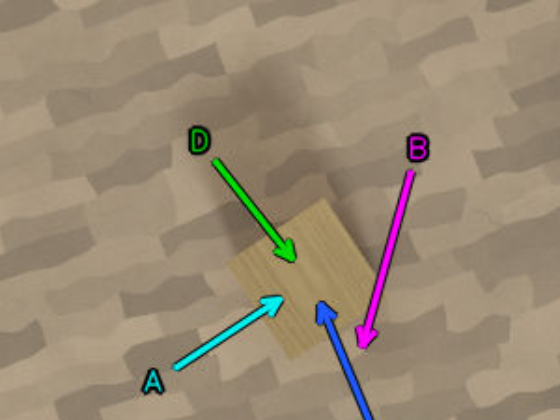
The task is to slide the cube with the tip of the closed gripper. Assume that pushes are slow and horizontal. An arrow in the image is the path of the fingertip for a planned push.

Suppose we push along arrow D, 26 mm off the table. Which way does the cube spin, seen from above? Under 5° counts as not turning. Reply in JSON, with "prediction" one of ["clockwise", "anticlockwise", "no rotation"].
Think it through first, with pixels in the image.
The push goes from (215, 161) to (291, 258).
In the image, it goes mostly down.
The center of mass is at (310, 278).
The push's line passes through the center of mass.
Pushing down, through the center of mass, slides it with almost no turn.
Answer: {"prediction": "no rotation"}
